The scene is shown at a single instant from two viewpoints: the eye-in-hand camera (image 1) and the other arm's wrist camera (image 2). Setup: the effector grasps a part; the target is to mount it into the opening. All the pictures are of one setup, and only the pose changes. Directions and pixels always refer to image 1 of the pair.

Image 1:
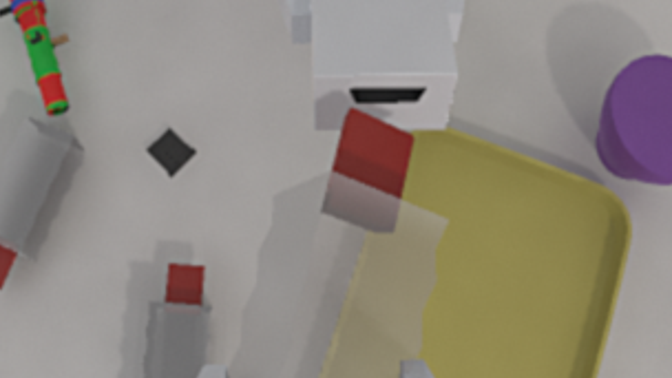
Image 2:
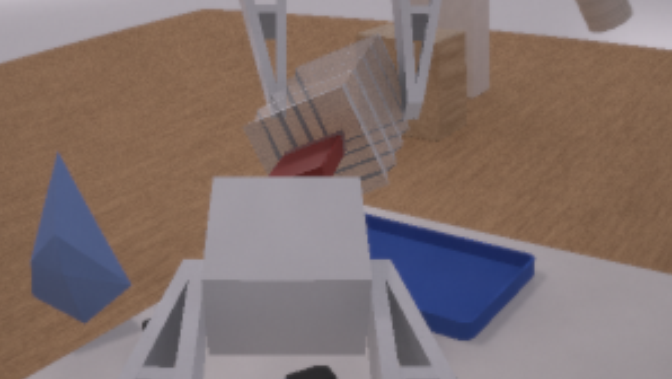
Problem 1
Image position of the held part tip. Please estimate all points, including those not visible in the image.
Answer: (377, 124)

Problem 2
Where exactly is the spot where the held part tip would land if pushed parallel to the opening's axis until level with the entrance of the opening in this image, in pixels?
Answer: (375, 98)

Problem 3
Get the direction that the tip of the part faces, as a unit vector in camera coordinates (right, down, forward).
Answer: [0.24, -0.95, 0.22]

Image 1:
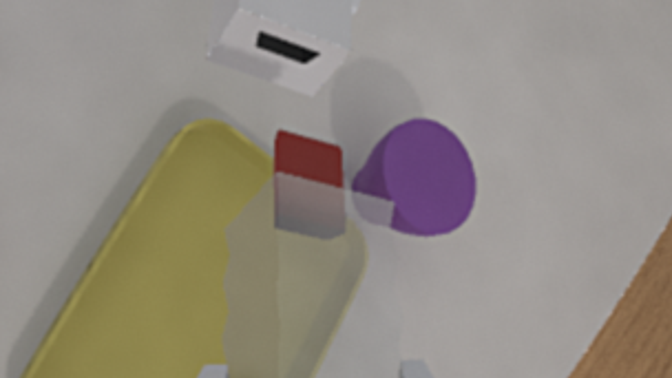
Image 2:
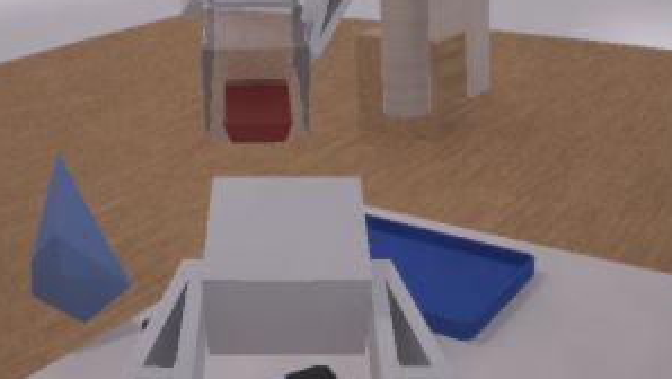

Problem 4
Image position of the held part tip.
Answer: (305, 143)

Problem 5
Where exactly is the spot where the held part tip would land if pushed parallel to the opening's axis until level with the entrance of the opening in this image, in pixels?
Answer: (307, 56)

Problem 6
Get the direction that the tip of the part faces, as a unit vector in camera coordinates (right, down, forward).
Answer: [-0.02, -0.90, 0.44]

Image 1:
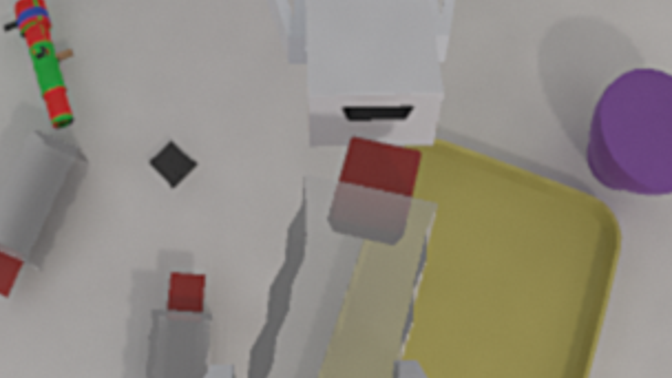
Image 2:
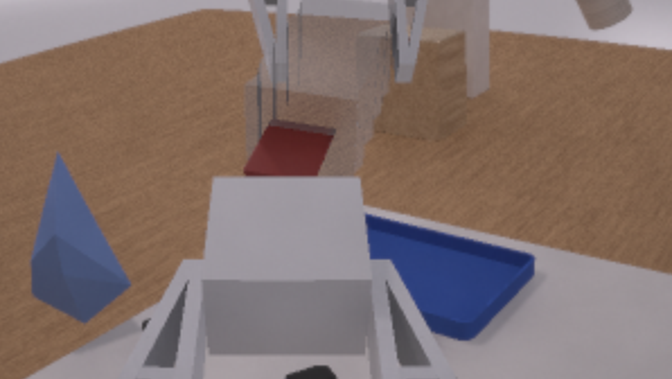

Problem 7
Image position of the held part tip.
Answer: (385, 149)

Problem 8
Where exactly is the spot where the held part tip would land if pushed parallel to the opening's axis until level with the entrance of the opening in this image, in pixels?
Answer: (383, 118)

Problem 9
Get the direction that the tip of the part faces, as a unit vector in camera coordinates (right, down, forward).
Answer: [0.25, -0.87, 0.42]

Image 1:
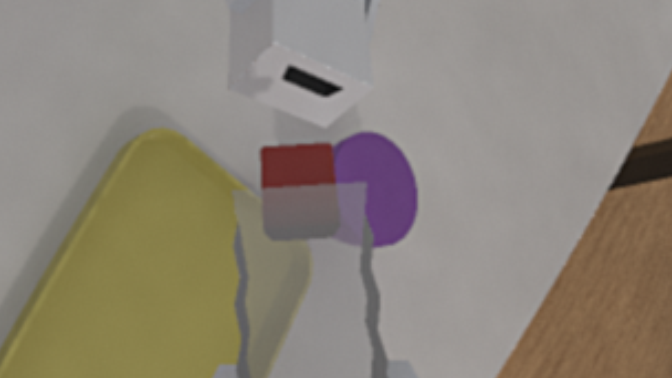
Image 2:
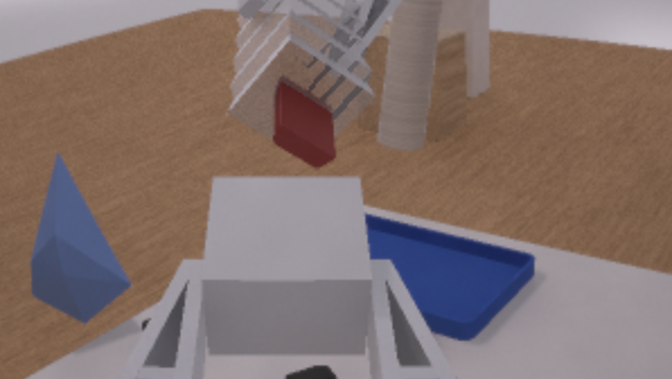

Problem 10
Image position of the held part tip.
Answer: (296, 151)

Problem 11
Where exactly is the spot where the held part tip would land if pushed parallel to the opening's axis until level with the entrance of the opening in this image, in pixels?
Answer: (293, 78)

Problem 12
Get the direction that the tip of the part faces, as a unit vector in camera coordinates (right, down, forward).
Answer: [-0.07, -0.87, 0.49]
